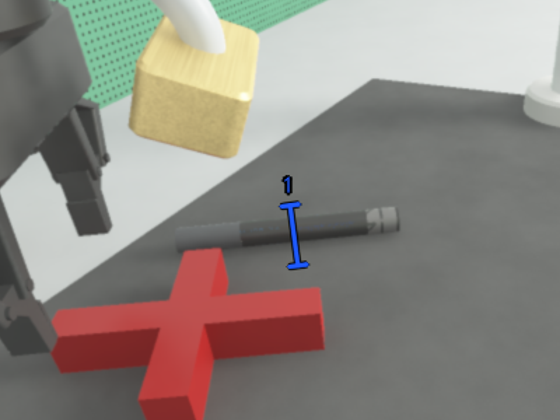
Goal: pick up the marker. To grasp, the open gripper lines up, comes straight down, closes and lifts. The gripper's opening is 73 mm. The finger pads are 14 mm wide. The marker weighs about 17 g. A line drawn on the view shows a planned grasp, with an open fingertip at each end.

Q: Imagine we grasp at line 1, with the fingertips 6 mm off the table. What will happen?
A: It's held firmly, and lifts cleanly.
